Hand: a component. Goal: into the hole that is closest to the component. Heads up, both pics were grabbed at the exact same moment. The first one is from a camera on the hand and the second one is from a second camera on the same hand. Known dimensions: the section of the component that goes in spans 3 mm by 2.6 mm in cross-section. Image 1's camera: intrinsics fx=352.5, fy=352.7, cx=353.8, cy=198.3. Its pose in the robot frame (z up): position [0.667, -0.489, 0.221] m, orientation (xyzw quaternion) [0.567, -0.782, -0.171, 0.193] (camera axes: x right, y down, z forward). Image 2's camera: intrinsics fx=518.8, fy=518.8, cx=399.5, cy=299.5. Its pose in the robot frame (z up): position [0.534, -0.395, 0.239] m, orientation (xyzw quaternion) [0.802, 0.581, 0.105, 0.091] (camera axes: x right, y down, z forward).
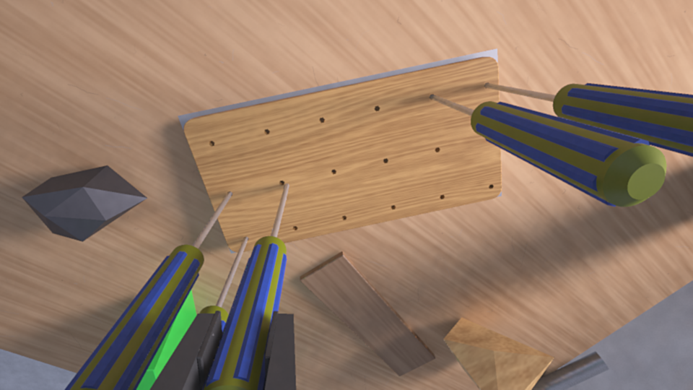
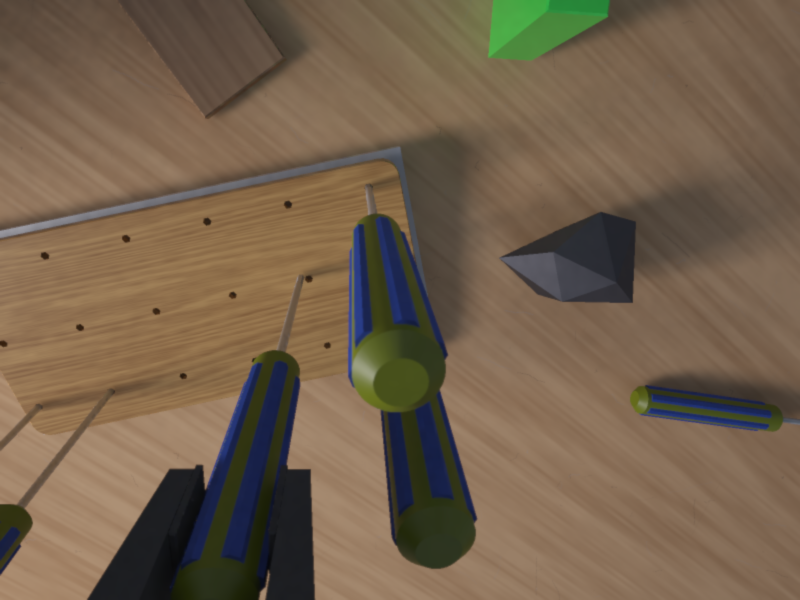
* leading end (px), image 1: (287,185)
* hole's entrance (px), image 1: (281,182)
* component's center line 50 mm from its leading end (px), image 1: (278,218)
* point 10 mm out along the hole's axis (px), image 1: (280,188)
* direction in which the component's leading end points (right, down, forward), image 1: [-0.09, -0.38, 0.92]
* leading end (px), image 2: (300,277)
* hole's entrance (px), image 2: (308,279)
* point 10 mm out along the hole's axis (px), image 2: (307,287)
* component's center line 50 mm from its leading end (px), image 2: (287,325)
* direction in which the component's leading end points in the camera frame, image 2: [-0.09, -0.38, 0.92]
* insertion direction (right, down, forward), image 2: [-0.09, -0.38, 0.92]
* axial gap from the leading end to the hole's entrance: 1.1 mm
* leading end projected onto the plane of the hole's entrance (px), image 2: (301,276)
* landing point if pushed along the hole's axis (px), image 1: (287,184)
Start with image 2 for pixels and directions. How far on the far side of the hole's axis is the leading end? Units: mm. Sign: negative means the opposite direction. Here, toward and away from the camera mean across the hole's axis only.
-0.5
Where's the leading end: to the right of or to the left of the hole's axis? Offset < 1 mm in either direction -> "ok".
left
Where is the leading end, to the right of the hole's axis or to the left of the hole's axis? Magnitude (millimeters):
left, 3.5 mm
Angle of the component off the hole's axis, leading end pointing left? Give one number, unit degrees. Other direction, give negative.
0
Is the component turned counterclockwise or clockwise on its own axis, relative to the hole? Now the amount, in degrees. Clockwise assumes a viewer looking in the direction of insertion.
Can't tell exactly from this view: probably between 21° clockwise and 15° counterclockwise. A closer look or another angle would help.
